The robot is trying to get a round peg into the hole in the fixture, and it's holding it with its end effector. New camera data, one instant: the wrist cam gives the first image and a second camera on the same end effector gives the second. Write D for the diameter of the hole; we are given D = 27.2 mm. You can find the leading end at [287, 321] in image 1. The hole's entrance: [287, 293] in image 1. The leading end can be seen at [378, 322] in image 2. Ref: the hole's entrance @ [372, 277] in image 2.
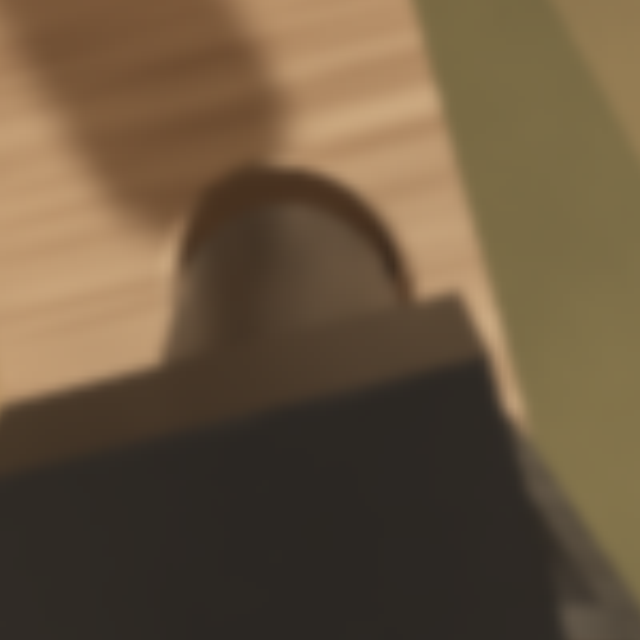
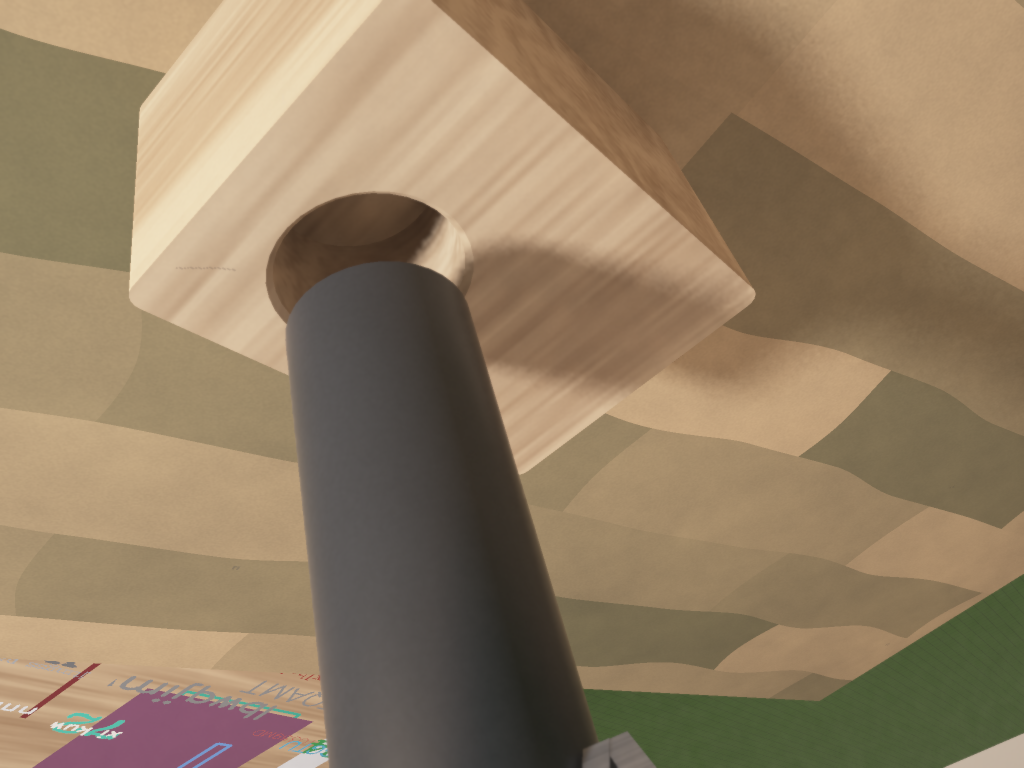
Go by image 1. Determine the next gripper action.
Move the round peg 1.1 mm up in the image. Then slide it straight in.
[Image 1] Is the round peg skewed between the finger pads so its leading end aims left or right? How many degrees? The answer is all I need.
0 degrees
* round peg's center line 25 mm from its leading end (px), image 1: [288, 372]
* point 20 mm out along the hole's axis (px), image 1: [288, 328]
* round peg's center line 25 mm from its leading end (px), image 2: [407, 471]
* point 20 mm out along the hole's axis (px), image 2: [393, 380]
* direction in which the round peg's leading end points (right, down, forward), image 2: [-0.24, -0.73, 0.64]
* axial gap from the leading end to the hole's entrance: 10.2 mm
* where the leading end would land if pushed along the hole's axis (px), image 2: [368, 272]
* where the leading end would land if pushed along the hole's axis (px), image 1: [287, 303]
